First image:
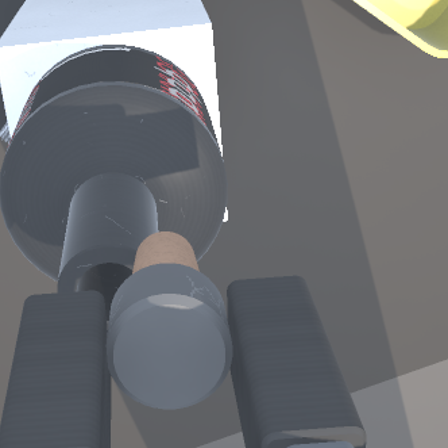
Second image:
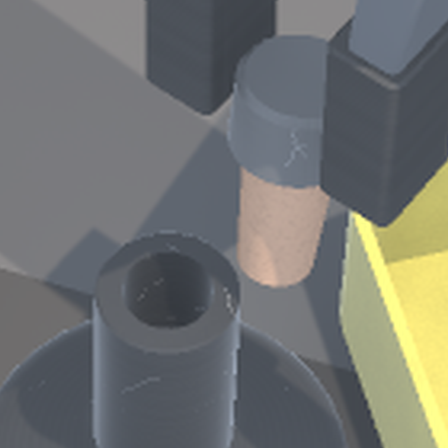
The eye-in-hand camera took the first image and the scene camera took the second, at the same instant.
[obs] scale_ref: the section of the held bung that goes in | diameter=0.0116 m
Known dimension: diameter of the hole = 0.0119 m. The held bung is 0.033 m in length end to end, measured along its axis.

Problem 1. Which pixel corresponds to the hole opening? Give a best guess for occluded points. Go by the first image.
[109, 292]
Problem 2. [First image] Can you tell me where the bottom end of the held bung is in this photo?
[165, 259]
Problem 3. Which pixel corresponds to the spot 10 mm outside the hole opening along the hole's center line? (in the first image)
[108, 323]
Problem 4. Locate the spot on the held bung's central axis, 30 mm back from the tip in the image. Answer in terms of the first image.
[168, 344]
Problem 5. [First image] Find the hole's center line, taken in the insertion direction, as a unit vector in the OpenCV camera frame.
[-0.03, -0.37, 0.93]
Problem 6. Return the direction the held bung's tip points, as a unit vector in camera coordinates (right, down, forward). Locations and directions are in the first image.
[-0.01, -0.25, 0.97]
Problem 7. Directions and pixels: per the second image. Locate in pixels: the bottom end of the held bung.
[275, 257]
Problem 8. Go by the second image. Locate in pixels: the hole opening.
[167, 290]
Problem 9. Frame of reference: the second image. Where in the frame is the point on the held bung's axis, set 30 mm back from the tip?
[300, 93]
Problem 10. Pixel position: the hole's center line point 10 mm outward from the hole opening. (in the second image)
[169, 245]
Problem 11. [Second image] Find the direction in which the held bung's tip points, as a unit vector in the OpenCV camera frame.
[-0.12, 0.75, 0.65]
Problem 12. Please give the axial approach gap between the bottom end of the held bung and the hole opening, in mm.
6.1 mm
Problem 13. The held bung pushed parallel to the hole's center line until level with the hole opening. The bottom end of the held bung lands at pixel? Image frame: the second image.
[273, 284]
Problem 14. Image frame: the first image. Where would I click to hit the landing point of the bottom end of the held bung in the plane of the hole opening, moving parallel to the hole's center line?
[163, 242]
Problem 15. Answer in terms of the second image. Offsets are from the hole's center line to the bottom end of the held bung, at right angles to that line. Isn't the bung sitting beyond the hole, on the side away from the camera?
Yes
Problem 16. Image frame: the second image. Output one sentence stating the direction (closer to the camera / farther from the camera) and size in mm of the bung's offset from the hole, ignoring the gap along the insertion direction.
The bung is 1.7 mm farther from the camera.
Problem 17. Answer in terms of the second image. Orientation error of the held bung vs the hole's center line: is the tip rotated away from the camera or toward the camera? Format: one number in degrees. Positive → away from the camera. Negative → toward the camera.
-6
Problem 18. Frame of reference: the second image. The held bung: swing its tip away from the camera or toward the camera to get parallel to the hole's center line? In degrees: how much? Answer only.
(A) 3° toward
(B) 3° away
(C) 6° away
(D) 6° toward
C
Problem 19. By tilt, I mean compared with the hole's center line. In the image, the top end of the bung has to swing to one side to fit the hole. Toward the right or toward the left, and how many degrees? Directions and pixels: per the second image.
Toward the left, 3°
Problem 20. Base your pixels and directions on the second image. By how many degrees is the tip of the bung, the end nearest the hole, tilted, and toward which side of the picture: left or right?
3° to the left
